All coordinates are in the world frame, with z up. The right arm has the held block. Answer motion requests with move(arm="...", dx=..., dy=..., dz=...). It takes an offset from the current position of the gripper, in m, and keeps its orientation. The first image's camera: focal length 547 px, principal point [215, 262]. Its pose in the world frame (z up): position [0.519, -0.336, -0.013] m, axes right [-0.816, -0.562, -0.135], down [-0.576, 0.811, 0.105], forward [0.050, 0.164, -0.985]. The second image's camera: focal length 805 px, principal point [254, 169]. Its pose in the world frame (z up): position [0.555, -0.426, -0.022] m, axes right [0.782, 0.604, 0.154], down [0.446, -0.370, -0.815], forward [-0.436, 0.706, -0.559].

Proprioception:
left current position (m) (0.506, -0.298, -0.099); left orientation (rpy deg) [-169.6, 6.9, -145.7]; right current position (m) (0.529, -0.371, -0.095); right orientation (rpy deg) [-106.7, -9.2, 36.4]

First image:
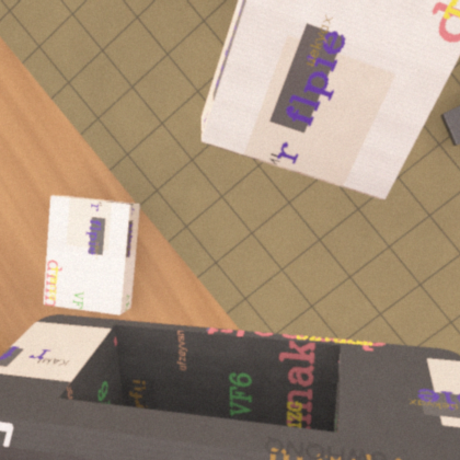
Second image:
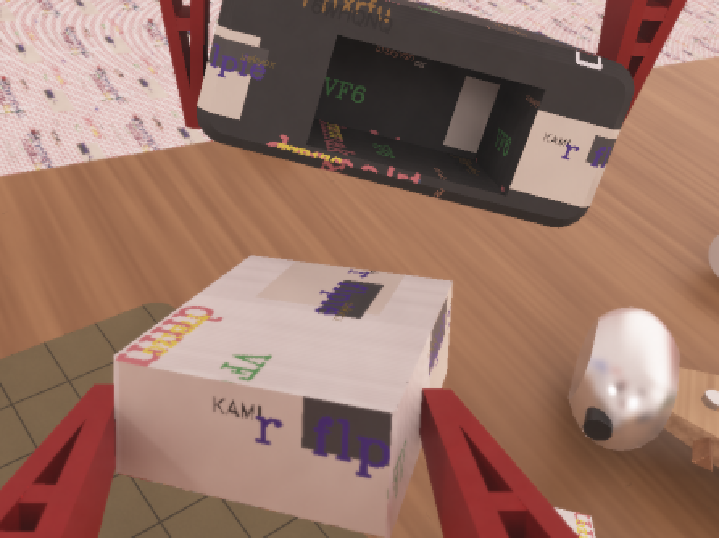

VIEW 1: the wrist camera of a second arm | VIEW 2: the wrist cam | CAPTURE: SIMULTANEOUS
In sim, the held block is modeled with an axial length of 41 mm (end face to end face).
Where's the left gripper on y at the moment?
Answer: -0.298
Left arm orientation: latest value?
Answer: [-169.6, 6.9, -145.7]
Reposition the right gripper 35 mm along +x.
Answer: move(arm="right", dx=0.035, dy=0.000, dz=0.000)
